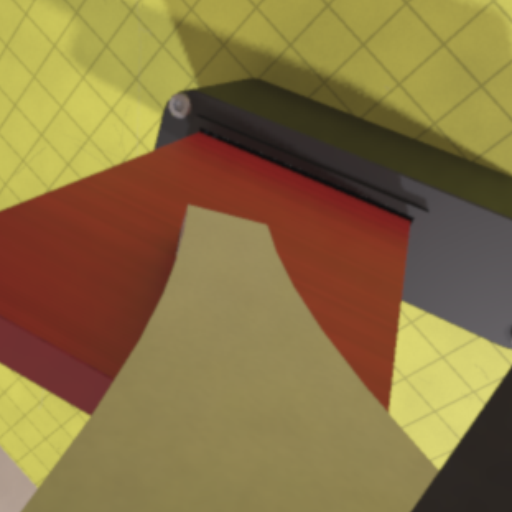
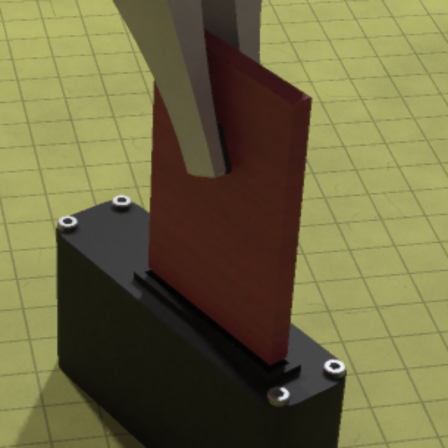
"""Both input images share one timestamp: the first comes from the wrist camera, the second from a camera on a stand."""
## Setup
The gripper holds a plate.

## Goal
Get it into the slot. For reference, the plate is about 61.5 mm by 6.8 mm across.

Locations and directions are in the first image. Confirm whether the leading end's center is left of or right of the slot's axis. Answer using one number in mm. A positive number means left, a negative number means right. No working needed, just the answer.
-0.1
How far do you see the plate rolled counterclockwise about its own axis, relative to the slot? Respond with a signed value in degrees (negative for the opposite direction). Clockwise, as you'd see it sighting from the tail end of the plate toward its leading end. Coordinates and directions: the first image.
0
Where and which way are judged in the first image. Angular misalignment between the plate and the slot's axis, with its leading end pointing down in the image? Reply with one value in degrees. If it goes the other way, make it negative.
0
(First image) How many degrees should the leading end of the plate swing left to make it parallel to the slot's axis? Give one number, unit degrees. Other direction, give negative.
0
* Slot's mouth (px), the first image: (297, 183)
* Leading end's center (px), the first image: (295, 186)
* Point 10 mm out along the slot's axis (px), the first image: (287, 193)
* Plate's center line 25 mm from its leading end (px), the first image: (268, 214)
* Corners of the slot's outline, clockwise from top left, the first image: (200, 127), (413, 217), (400, 243), (193, 153)
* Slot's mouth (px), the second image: (214, 316)
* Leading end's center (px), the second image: (215, 311)
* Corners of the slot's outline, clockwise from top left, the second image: (145, 272), (164, 264), (288, 363), (268, 372)
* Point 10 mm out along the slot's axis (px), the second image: (216, 290)
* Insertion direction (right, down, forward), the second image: [-0.05, 0.79, 0.62]
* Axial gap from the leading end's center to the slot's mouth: 1.8 mm
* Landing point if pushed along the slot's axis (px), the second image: (215, 315)
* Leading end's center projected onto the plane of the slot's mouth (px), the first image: (297, 184)
